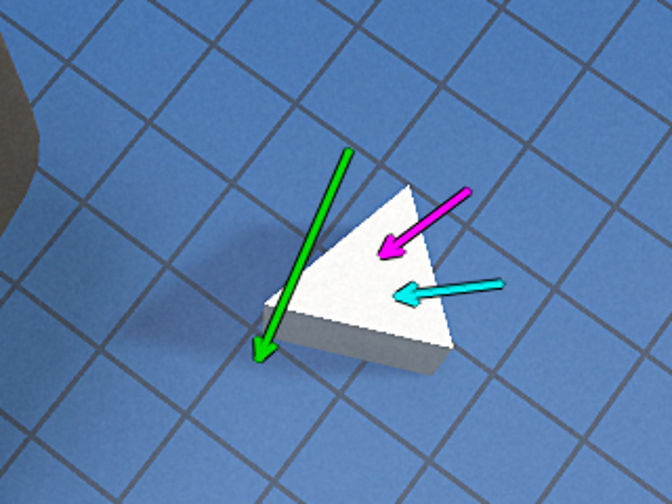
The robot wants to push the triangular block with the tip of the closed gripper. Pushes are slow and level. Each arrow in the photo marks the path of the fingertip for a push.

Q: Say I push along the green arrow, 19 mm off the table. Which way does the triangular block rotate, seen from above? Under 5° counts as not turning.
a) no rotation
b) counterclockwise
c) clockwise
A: b
